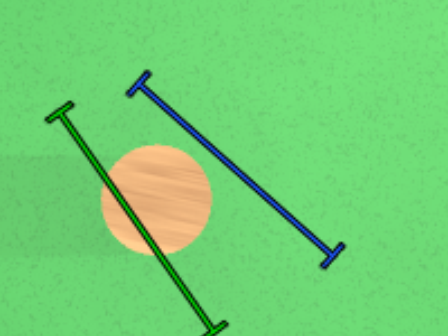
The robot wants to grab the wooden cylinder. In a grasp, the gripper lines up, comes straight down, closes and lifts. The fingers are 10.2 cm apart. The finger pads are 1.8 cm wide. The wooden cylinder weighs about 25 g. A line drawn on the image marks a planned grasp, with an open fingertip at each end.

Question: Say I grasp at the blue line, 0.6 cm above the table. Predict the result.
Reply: A finger catches its edge, and pushes it aside.
